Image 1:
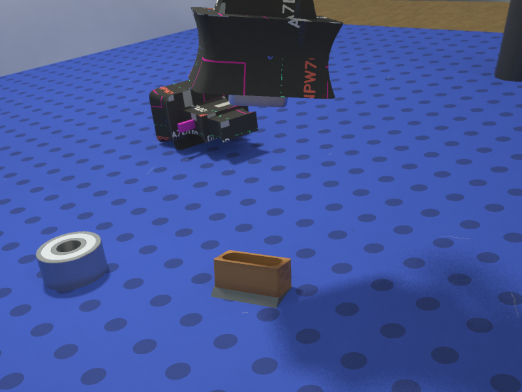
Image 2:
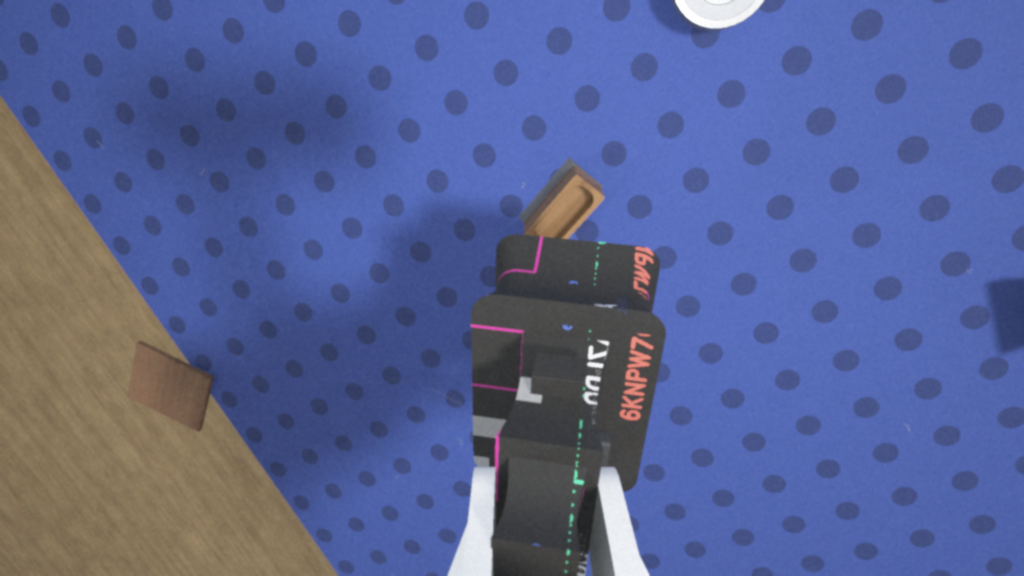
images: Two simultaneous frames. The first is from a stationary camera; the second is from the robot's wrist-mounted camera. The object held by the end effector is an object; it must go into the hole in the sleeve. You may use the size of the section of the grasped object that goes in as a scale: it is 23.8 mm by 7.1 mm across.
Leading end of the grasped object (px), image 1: [257, 104]
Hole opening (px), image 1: [252, 259]
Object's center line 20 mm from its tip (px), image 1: [261, 54]
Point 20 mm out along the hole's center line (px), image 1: [251, 213]
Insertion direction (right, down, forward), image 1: [0.02, 0.97, 0.23]
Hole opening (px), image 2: [563, 216]
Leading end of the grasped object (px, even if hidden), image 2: [572, 315]
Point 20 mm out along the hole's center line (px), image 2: [565, 238]
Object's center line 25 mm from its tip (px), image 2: [563, 373]
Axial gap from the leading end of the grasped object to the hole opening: 65 mm
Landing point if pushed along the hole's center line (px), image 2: [563, 226]
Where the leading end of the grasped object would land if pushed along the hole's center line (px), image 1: [261, 257]

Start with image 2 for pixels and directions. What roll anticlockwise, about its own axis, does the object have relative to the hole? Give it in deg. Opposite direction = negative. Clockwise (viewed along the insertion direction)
36

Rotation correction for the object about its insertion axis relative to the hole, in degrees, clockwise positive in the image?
+36

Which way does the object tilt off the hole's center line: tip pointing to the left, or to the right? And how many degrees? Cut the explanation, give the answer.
8 deg right

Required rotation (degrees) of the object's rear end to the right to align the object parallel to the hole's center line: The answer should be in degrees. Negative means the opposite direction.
8

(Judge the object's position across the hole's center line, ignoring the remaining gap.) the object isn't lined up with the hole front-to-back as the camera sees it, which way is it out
back, away from the camera

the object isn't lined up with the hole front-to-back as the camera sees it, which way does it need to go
forward, toward the camera

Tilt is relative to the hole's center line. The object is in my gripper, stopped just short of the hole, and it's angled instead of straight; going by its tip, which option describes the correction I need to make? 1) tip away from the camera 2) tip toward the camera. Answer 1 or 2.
1

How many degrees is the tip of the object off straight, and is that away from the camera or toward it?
3°, toward the camera

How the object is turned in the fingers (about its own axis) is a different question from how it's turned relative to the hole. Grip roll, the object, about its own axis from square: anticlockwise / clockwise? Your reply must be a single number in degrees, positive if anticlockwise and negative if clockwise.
-1
